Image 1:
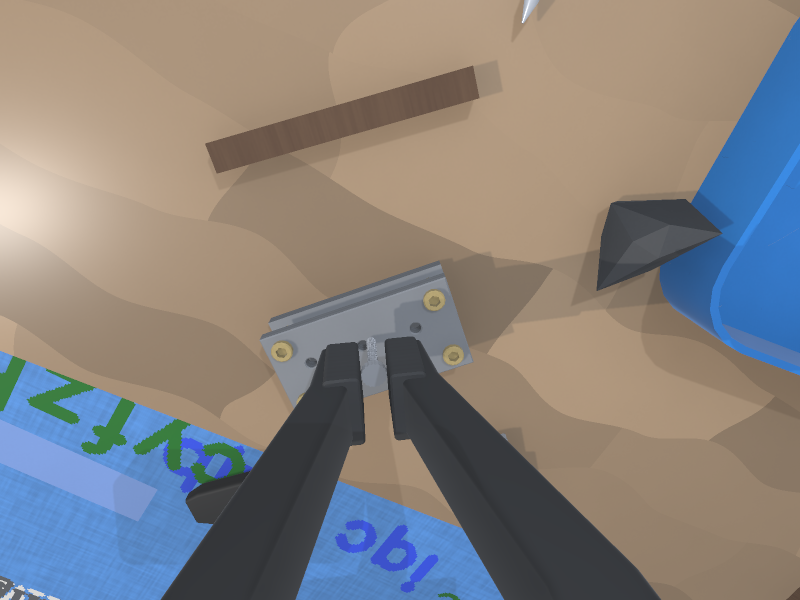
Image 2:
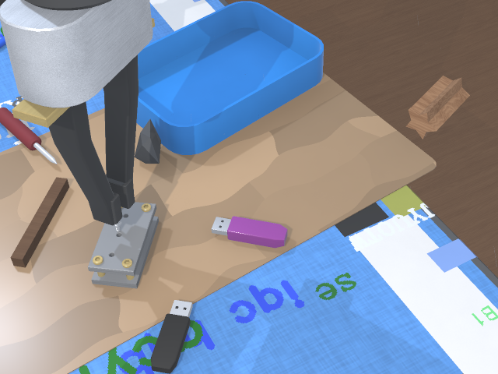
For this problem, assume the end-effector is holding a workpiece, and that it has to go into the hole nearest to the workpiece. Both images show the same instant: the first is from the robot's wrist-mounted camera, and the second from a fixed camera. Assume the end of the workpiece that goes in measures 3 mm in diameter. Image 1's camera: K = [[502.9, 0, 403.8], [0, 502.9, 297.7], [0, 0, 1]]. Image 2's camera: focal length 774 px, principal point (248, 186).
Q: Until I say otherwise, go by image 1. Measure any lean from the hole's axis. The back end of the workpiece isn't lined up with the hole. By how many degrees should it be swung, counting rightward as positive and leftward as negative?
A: -3.4°

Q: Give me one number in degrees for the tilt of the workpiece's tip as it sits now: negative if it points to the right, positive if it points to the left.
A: +3.4°

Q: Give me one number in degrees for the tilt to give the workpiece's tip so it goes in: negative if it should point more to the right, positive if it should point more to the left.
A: -3.4°

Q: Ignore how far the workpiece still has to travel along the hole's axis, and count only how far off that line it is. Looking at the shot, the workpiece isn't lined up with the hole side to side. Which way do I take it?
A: Left

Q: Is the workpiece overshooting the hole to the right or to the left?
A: right

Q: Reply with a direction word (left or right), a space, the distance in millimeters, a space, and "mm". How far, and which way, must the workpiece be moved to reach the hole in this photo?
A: left 2.4 mm

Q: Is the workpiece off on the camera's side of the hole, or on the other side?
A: the camera's side
